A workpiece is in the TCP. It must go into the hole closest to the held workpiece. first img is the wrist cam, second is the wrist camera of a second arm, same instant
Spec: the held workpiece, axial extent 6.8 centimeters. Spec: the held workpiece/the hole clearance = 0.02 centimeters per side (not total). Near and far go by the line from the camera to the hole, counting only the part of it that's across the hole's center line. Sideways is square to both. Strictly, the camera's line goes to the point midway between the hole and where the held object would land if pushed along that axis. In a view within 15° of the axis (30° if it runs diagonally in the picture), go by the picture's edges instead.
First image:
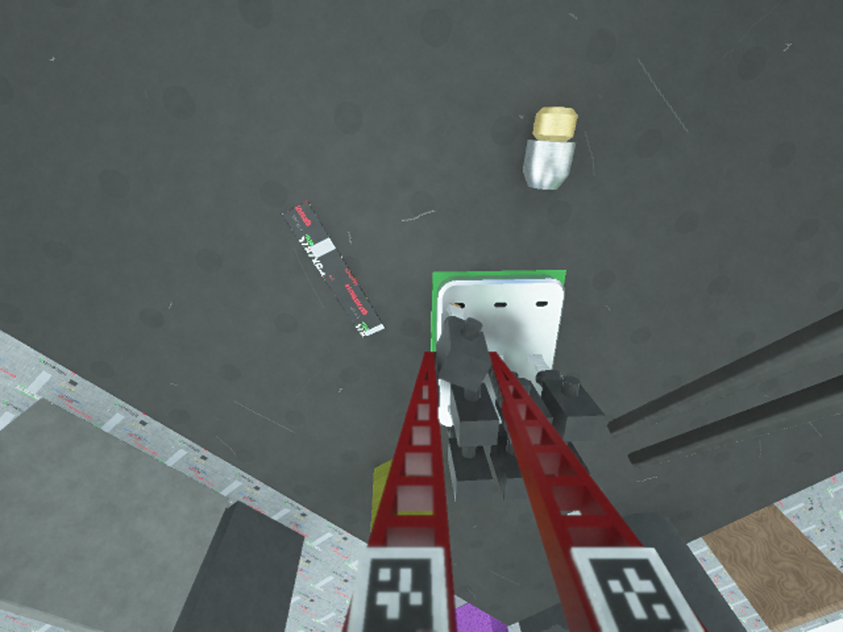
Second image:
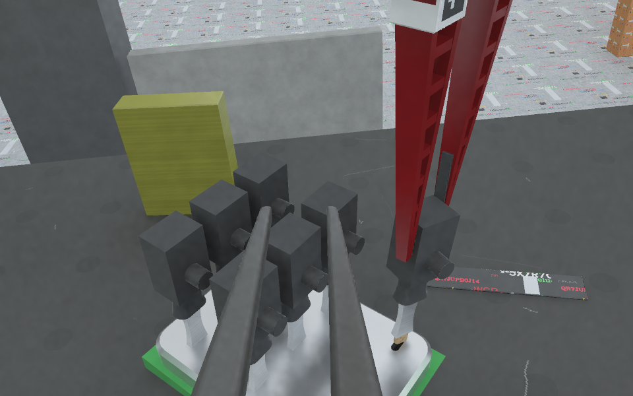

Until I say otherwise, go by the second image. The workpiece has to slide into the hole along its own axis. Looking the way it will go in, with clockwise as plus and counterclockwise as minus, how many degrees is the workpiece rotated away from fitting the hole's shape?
+22°
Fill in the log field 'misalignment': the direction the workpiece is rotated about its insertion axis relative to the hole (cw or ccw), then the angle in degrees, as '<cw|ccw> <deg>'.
cw 22
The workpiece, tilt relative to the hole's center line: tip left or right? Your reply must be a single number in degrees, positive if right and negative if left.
-3
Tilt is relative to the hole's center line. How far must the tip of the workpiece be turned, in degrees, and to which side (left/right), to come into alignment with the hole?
3 degrees, right
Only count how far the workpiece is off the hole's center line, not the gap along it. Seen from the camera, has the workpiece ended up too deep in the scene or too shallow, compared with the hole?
Too deep
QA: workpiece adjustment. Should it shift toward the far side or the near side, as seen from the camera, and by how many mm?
Near side, 2.1 mm
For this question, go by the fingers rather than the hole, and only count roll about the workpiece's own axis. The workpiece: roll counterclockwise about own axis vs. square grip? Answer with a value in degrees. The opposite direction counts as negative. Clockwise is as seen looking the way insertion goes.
-22
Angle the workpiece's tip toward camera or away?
away
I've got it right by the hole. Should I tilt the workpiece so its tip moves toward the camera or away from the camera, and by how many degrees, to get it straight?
Tip away from the camera, 5°
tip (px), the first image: (454, 306)
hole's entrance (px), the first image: (458, 305)
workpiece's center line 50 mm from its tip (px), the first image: (460, 348)
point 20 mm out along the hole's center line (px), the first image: (465, 320)
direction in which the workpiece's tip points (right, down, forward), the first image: [0.04, -0.36, 0.93]
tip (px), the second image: (400, 340)
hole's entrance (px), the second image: (397, 344)
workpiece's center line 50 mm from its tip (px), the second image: (419, 250)
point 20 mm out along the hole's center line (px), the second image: (401, 313)
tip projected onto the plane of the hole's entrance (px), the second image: (400, 340)
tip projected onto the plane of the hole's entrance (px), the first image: (454, 305)
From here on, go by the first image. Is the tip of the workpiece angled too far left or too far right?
Too far right
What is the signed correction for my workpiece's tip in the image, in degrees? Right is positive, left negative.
-5°
